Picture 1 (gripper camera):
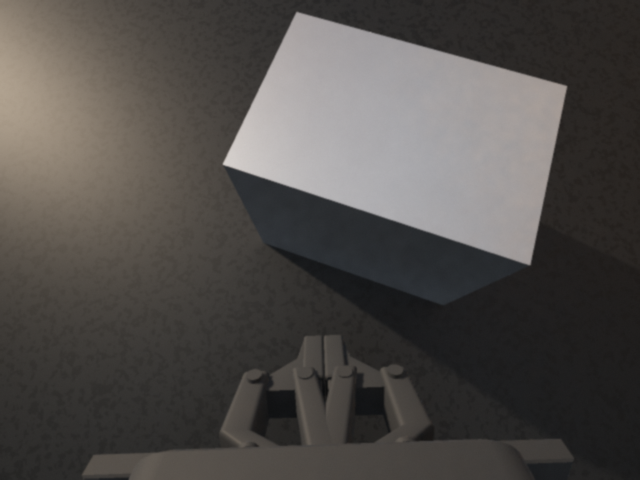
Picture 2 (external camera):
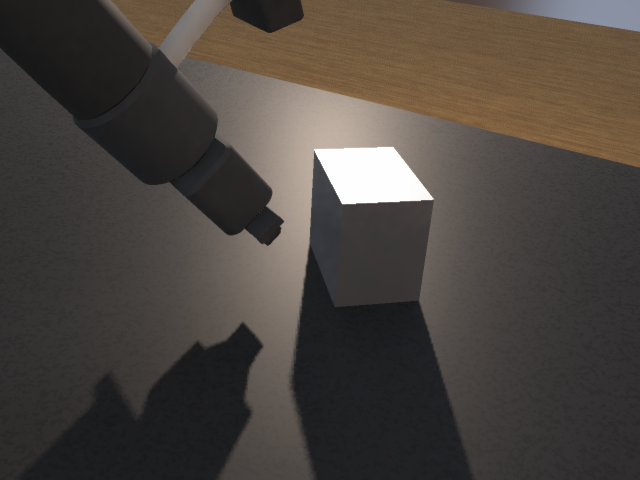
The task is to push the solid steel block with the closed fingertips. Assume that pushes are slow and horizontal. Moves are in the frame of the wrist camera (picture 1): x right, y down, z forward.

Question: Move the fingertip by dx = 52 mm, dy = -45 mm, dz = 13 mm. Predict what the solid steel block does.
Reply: It slides, and turns counterclockwise by about 30° (seen from above).

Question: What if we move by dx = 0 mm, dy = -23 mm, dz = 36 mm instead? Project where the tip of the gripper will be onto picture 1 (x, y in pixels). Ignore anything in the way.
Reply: (323, 277)

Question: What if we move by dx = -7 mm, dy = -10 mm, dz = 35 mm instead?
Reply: (307, 305)
